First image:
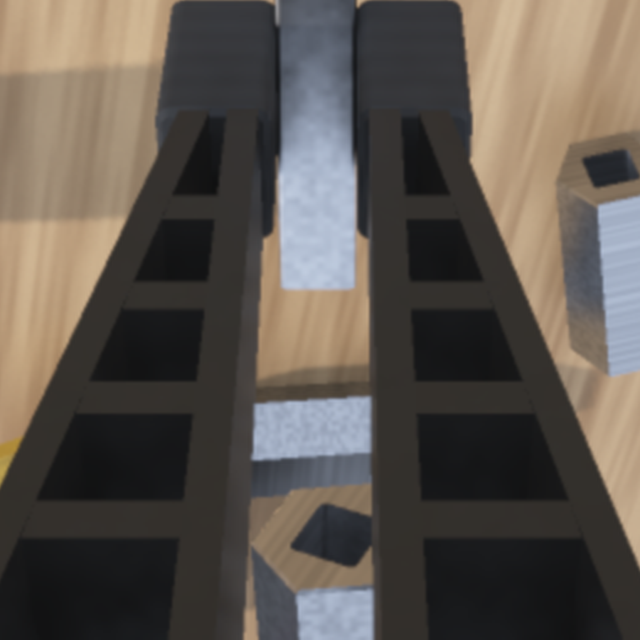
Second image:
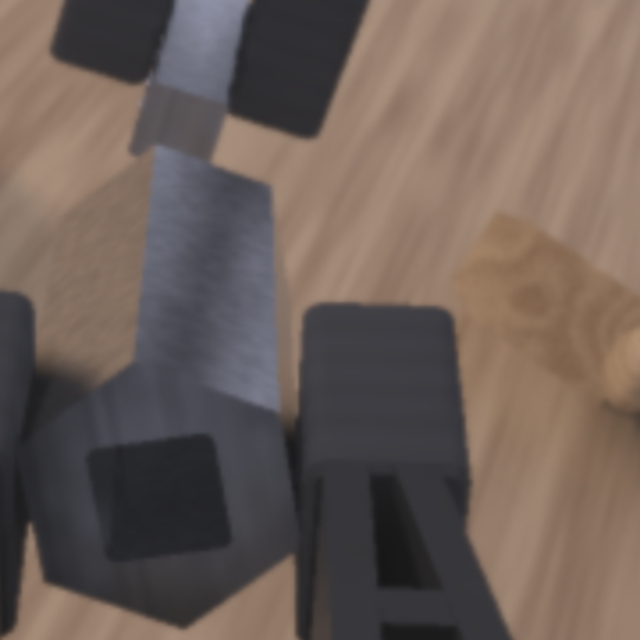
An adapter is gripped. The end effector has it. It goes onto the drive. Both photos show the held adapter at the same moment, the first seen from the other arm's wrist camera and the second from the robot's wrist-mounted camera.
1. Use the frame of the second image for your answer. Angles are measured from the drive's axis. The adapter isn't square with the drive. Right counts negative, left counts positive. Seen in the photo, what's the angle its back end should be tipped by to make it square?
3.0°

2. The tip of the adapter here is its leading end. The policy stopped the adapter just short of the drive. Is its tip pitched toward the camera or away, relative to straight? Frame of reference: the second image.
Its tip is pitched away from the camera.

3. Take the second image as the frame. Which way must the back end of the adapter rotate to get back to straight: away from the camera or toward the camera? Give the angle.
Away from the camera, 3.8°

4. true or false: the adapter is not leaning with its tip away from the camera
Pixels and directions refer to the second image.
false

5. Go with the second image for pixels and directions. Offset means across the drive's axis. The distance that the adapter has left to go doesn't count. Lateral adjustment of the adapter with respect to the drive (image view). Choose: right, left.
Left

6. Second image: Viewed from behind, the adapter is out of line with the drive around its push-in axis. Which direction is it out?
Counterclockwise

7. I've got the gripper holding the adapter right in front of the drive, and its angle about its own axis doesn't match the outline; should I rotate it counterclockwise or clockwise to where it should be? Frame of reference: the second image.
Rotate it 26.6° clockwise.

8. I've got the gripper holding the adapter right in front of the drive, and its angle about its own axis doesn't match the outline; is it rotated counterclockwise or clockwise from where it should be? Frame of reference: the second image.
It's rotated 26.6° counterclockwise from where it should be.

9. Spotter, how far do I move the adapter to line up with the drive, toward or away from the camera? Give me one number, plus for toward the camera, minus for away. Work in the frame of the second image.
-2.8 mm

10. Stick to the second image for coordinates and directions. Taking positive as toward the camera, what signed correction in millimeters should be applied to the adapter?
-2.8 mm
